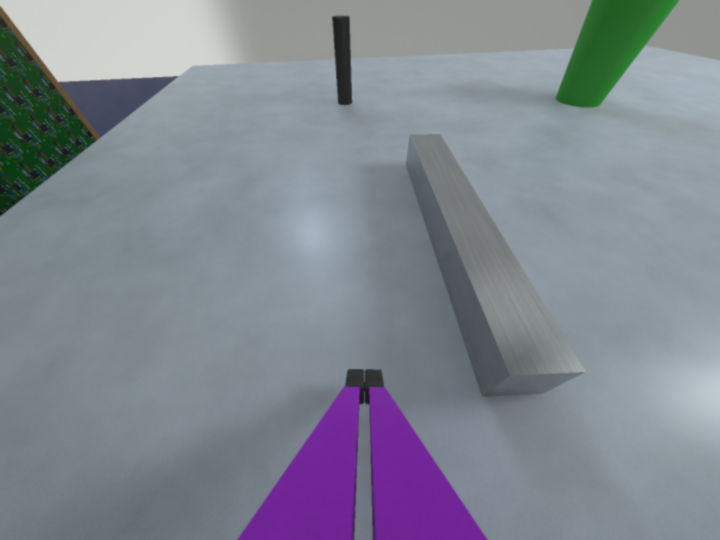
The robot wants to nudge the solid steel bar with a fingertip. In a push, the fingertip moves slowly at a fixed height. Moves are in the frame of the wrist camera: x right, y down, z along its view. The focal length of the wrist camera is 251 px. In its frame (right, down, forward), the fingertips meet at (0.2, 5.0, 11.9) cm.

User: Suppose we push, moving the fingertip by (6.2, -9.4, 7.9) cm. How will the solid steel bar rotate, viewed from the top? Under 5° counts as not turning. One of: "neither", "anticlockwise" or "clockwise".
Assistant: neither

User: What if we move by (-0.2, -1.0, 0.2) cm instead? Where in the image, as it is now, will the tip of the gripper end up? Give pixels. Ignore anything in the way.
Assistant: (360, 354)

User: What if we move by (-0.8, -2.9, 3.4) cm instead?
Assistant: (350, 304)
